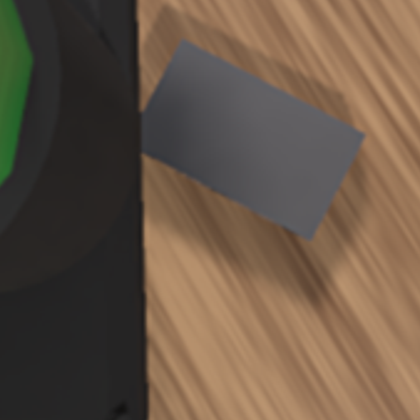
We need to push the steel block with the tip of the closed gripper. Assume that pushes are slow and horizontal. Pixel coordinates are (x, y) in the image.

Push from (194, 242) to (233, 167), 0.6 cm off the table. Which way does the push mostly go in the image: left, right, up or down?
up

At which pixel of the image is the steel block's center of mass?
(247, 142)

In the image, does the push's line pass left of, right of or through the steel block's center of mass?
Through it

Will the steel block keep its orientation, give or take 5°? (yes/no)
yes
